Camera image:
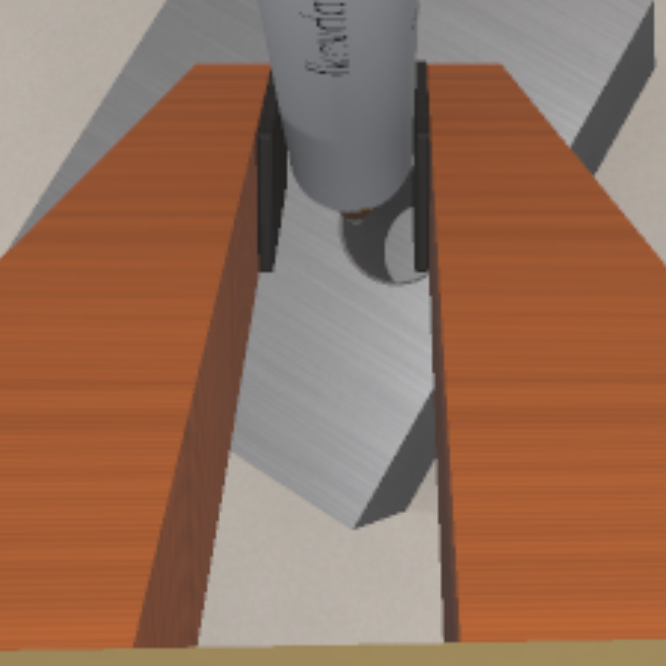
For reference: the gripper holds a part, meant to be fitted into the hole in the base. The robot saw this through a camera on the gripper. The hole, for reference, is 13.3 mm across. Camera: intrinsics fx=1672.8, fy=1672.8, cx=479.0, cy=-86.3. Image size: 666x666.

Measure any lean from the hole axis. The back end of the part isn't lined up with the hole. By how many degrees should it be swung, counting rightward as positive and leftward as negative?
-9°

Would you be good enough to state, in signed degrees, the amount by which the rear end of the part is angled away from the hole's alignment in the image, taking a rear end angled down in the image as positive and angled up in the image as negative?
-8°

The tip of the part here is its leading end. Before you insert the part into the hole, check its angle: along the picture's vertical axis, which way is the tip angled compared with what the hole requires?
Down

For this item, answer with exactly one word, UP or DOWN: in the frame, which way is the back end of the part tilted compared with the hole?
UP

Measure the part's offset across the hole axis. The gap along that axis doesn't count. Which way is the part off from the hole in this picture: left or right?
left

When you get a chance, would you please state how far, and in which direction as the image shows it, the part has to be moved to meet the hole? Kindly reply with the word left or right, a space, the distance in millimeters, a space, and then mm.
right 3.4 mm

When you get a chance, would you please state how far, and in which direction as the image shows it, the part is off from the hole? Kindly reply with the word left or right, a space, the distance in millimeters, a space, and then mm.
left 3.4 mm
